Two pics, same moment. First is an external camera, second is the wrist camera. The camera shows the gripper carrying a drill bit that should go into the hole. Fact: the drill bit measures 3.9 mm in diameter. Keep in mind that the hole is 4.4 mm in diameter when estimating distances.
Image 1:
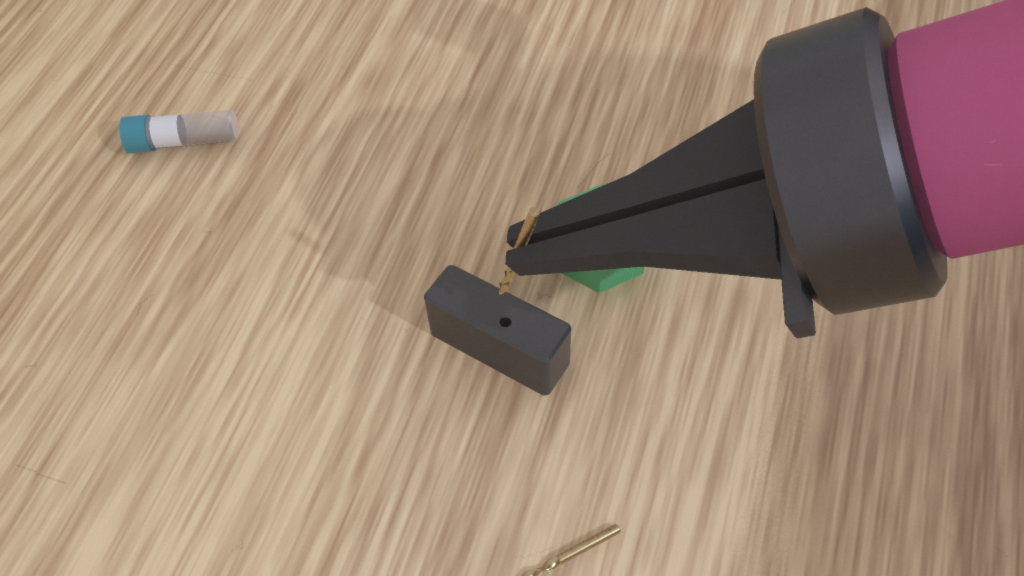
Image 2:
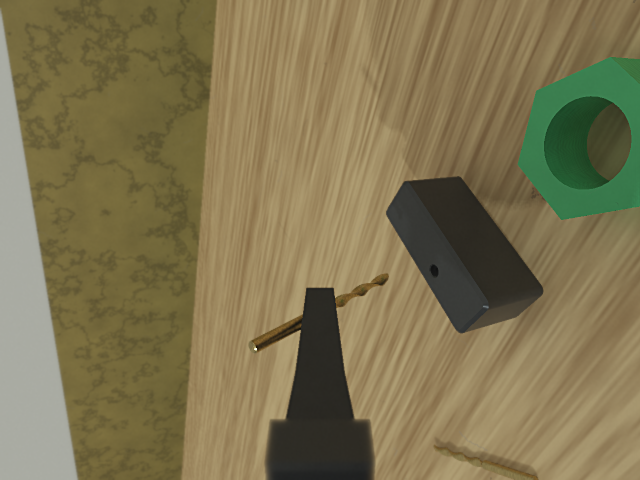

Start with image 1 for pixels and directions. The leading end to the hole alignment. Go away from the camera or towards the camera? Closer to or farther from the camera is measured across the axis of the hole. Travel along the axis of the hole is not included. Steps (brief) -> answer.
Image 1: leading end at (501, 290), hole at (505, 321)
Image 2: leading end at (386, 277), hole at (433, 271)
Let g be the gap along the axis, d the offset away from image 1's camera, and s the offset to the right in image 1
s ≈ -0.7 mm
In image 1 it looks 11.7 mm out along the axis: 0.52 g + 0.85 d = 11.7
In image 2 it looks 16.1 mm out along the axis: 0.76 g - 0.29 d - 0.58 s = 16.1
Solving: g = 21.0 mm, d = 0.9 mm
Final answer: Towards
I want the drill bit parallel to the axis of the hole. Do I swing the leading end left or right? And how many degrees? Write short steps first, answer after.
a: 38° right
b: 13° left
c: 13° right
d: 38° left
Leading end at (501, 290)
50 mm back along its center line: (530, 222)
If it were straight, that would be at (495, 207)
The difference has a component of 33.5 px right
At about 3.03 px/mm, that's 33.5 / 3.03 = 11.1 mm
Its rear end leans asin(11.1 / 50) = 13° that way, so its leading end points left
Final answer: c
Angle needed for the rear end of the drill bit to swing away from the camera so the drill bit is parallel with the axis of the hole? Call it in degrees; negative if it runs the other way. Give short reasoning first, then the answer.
Leading end at (501, 290)
50 mm back along its center line: (530, 222)
If it were straight, that would be at (495, 207)
The difference has a component of 14.2 px towards the camera
At about 2.4 px/mm, that's 14.2 / 2.4 = 5.9 mm
Its rear end leans asin(5.9 / 50) = 7° that way, so its leading end points away from the camera
Final answer: 7
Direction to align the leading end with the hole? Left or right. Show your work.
Leading end at (501, 290), hole at (505, 321)
Gap along the axis ≈ 21.0 mm
Pushed straight in, it lands at (503, 319)
Its miss has a component of 1.7 px left
Scale that way ≈ 2.56 px/mm
Offset = 1.7 / 2.56 = 0.7 mm
Final answer: Right
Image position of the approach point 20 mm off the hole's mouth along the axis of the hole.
(503, 293)
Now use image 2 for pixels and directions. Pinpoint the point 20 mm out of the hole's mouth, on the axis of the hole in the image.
(389, 280)
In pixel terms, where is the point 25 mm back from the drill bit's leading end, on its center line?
(334, 304)
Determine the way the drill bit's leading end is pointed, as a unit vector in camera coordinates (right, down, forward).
[0.74, -0.30, 0.61]
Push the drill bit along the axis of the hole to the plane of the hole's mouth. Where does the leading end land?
(432, 268)
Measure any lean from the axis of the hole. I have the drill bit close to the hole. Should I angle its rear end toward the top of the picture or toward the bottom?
Top
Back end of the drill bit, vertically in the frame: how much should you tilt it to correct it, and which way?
12°, up
